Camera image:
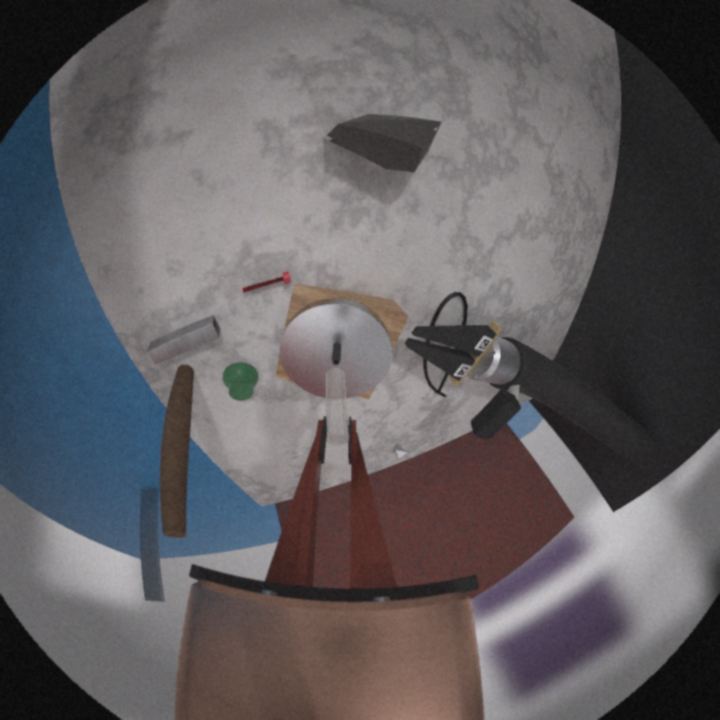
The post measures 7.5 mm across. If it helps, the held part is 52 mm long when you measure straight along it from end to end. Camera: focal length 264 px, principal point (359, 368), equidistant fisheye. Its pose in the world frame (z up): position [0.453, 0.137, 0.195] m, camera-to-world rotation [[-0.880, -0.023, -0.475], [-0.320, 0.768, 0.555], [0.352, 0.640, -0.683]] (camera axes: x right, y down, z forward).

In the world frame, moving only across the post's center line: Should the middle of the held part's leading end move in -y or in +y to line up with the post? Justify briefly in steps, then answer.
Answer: Move right ≈ -0.1 mm, along [-0.92, -0.21, 0.33]
Move away from the camera ≈ 9.0 mm, along [-0.20, 0.98, 0.07]
y: -0.1 × -0.21 + 9.0 × 0.98 = 8.8 mm
So: +y
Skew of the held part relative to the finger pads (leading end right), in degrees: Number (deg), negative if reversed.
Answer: -5
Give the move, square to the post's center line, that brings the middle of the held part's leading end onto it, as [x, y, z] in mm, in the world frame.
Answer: [-1.7, 8.8, 0.6]
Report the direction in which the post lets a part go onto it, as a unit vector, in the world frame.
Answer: [-0.34, 0.00, -0.94]
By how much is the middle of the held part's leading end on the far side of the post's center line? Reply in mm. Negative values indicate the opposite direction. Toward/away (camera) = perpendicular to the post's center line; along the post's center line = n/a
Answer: -9.0
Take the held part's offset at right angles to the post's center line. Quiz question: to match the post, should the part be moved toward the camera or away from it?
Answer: Away from it
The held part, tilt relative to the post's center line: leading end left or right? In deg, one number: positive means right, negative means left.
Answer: -4
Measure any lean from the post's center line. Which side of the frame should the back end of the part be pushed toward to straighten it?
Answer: Left
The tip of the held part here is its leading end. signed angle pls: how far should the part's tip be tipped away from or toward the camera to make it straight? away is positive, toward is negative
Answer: +2°
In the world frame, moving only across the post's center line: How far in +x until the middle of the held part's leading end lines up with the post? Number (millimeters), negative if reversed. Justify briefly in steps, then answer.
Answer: Move right ≈ -0.1 mm, along [-0.92, -0.21, 0.33]
Move away from the camera ≈ 9.0 mm, along [-0.20, 0.98, 0.07]
x: -0.1 × -0.92 + 9.0 × -0.2 = -1.7 mm
So: -1.7
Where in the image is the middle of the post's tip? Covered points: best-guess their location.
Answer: (336, 362)
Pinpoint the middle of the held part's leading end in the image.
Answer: (335, 374)
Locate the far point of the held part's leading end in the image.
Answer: (334, 381)
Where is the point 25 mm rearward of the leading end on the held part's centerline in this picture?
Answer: (336, 401)
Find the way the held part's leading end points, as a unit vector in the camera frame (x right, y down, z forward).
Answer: [-0.09, -0.62, 0.78]
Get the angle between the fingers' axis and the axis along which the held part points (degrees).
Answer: 5
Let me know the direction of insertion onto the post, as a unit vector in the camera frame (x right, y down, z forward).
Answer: [-0.03, -0.59, 0.80]
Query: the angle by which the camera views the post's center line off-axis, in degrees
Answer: 35
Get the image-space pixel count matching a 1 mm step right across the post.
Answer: 1.3
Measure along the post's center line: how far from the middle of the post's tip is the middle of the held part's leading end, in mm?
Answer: 26.6 mm
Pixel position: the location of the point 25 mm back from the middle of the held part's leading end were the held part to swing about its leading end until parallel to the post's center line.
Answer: (333, 400)
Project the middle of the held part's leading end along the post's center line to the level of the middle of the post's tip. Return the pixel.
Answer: (336, 352)
